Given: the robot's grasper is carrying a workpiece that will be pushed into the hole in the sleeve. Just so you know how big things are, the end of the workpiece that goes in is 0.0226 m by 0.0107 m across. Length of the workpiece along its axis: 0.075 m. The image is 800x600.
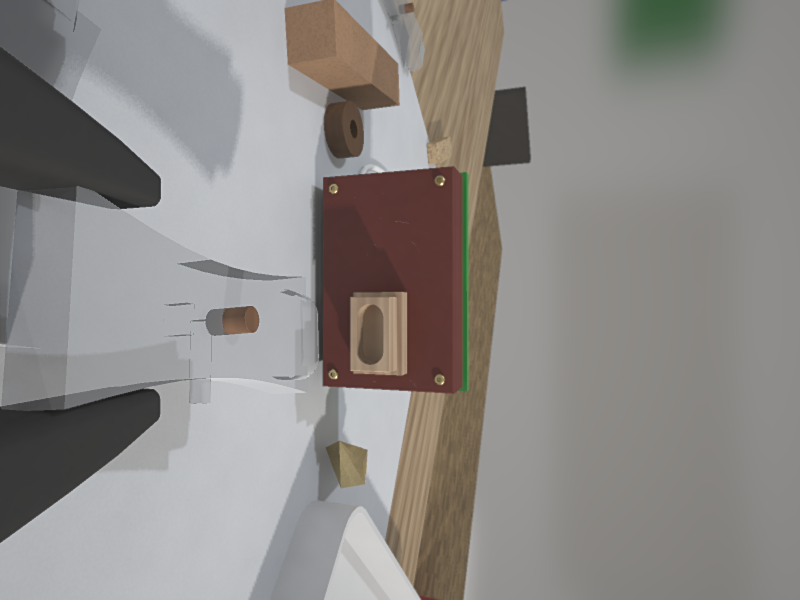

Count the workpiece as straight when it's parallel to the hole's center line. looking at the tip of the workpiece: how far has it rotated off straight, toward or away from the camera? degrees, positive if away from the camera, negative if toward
+4.3°

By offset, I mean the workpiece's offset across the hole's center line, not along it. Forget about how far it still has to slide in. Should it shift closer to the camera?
No

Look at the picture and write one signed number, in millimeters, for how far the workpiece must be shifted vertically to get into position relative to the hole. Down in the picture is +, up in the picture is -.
+2 mm

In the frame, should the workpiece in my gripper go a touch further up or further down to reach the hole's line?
down

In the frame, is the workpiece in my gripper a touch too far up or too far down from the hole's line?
up

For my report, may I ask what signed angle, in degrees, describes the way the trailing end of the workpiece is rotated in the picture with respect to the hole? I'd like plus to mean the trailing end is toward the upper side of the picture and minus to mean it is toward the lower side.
+7.2°

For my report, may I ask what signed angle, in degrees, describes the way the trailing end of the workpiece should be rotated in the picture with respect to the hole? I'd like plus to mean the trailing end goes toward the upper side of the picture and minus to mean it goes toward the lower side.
-7.2°

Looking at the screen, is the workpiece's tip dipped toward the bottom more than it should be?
Yes

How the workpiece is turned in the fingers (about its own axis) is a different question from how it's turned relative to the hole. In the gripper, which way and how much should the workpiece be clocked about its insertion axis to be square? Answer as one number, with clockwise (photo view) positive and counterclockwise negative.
4.9°

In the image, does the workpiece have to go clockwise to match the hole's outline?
Yes.

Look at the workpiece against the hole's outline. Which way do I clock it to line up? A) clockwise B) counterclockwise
A

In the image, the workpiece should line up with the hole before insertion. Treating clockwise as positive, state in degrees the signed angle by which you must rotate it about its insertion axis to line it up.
+5.1°
